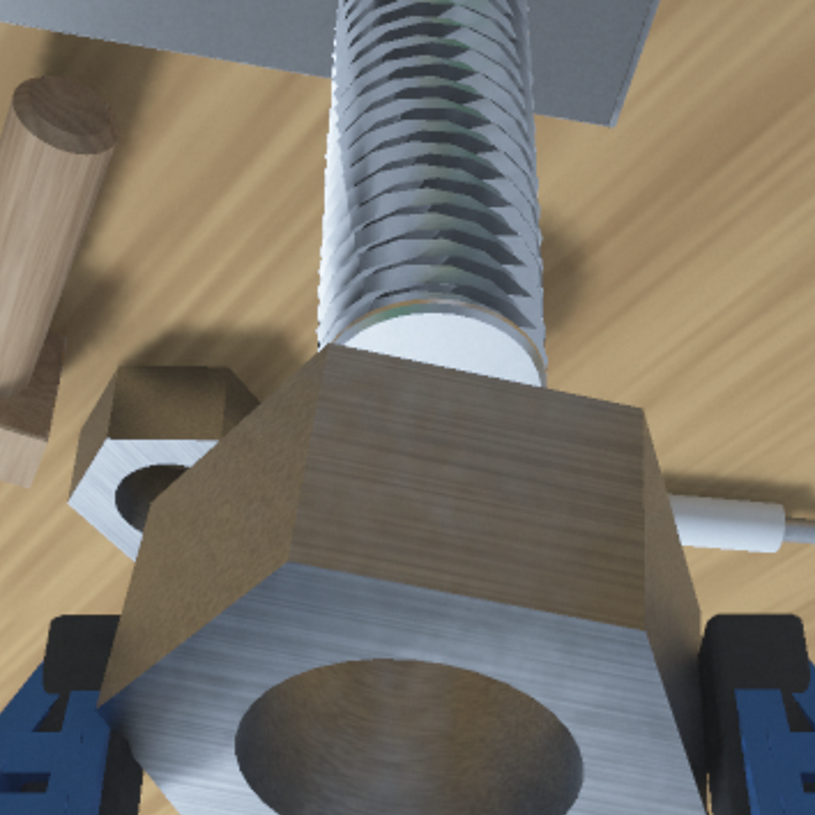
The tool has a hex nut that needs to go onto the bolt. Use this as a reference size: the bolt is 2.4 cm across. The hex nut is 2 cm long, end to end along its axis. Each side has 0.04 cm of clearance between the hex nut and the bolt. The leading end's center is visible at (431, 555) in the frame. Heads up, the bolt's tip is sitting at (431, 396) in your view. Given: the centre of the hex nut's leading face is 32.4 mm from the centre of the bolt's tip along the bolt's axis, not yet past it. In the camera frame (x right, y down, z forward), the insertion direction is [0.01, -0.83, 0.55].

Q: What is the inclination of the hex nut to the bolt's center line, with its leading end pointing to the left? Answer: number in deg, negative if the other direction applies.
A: -4.5
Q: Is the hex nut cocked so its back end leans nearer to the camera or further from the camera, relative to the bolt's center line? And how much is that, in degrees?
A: nearer, 3.8 degrees
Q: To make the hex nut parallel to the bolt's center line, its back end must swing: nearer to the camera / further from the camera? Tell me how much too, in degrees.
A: further, 3.8 degrees
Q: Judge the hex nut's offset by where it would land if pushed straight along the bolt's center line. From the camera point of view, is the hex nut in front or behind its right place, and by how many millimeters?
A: In front, 15.3 mm
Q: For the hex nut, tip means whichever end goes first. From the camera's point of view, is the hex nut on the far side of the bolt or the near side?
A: The near side
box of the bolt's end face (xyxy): [322, 313, 539, 469]
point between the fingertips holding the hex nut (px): (424, 640)
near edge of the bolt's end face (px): (431, 313)
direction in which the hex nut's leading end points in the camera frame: [0.09, -0.79, 0.60]
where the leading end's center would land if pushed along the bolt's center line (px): (431, 276)
